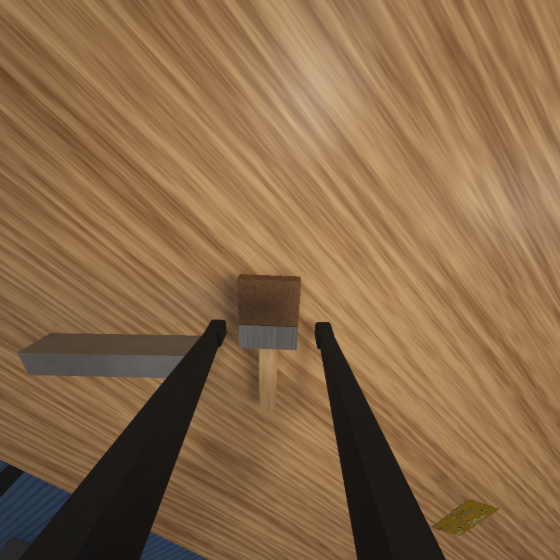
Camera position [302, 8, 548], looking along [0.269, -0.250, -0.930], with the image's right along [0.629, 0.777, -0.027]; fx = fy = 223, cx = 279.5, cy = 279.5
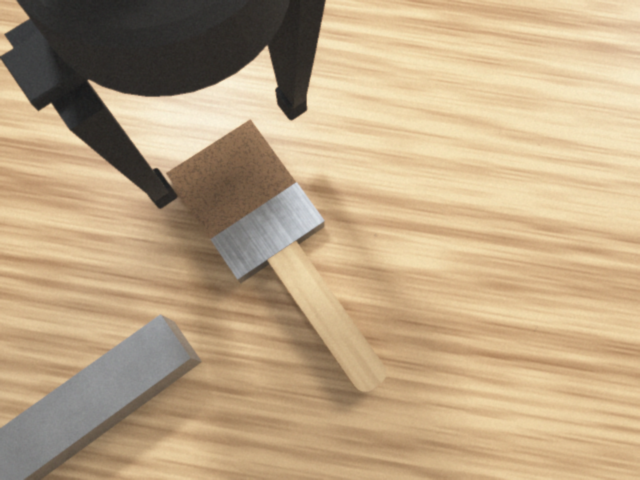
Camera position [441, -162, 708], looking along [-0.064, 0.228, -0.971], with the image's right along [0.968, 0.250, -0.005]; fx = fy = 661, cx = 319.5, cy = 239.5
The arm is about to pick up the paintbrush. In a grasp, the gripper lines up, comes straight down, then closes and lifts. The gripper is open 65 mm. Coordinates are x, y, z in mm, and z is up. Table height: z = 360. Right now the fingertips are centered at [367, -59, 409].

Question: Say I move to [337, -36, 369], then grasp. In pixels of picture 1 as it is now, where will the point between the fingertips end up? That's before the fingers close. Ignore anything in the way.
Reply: [271, 262]

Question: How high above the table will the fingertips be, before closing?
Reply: 9 mm

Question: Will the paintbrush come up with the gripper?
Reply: No.

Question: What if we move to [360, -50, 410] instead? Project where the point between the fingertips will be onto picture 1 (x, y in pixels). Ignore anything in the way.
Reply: [273, 315]

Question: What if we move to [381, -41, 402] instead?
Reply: [300, 321]
